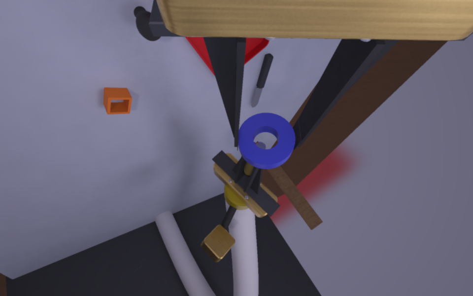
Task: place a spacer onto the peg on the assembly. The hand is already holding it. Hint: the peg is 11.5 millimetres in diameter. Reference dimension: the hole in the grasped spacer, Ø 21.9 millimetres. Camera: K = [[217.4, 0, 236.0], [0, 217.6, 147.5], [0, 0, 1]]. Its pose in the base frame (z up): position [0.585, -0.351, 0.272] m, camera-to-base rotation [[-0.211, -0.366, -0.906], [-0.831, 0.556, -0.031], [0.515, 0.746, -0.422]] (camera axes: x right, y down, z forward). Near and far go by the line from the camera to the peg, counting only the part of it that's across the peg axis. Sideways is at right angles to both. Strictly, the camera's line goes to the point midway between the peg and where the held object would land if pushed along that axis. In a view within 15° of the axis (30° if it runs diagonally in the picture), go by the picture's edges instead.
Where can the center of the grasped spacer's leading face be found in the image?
[265, 143]
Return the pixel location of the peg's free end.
[260, 147]
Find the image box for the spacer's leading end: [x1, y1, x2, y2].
[238, 119, 293, 168]
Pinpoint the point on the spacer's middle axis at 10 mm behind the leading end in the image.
[265, 138]
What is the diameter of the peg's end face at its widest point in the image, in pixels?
11 px
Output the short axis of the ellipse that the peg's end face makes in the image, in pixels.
10 px
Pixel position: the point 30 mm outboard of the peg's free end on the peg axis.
[267, 133]
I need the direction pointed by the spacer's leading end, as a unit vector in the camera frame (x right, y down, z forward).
[0.09, 0.39, 0.92]
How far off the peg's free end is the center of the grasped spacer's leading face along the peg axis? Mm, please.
9.9 mm
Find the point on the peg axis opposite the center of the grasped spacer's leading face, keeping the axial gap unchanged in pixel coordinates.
[262, 142]
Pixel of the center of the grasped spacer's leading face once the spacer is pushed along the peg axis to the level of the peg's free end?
[263, 147]
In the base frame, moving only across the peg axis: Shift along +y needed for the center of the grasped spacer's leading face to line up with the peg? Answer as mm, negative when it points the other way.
2.2
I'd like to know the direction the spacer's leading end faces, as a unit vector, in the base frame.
[-0.99, 0.11, -0.05]
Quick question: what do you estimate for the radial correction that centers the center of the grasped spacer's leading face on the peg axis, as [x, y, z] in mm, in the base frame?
[0.8, 2.2, -1.5]
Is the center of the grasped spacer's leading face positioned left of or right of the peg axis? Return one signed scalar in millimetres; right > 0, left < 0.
2.5
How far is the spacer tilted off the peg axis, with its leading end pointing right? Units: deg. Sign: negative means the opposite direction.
9
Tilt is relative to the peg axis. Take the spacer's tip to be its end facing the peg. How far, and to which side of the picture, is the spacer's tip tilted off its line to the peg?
9° to the right
